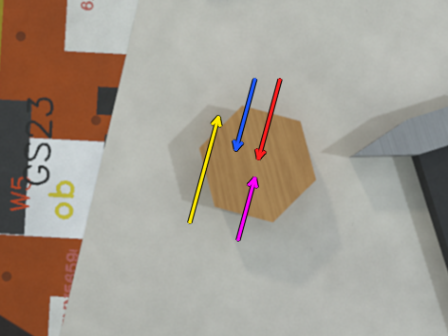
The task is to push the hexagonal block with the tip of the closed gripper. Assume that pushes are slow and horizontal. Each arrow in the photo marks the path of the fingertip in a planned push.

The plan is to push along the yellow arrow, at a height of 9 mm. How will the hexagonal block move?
It slides, and turns clockwise by about 25° (seen from above).
